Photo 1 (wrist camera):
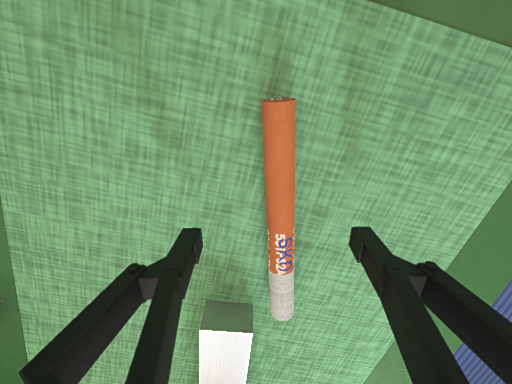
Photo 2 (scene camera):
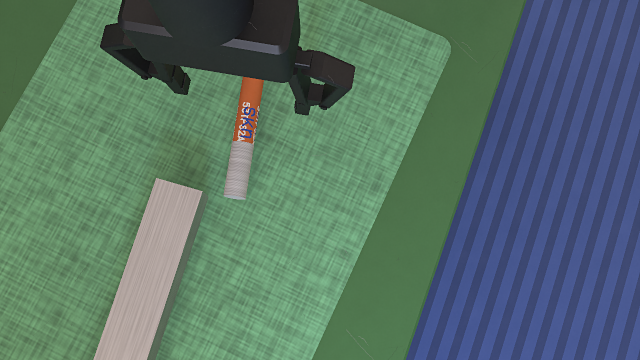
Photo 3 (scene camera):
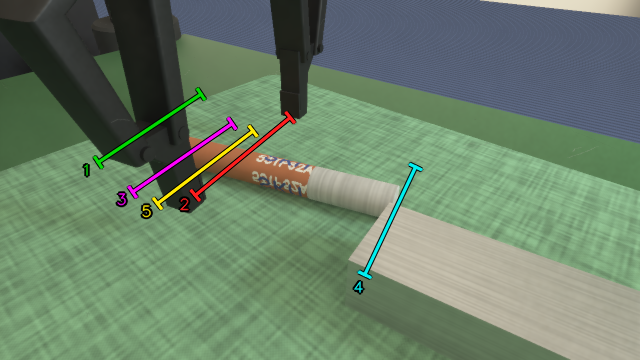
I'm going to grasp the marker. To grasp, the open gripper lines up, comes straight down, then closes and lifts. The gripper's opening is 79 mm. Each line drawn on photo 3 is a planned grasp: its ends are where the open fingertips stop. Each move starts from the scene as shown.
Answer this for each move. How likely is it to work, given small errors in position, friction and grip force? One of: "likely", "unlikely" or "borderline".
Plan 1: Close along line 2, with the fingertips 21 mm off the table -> unlikely
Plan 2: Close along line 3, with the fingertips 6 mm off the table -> likely
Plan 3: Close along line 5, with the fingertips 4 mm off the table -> likely
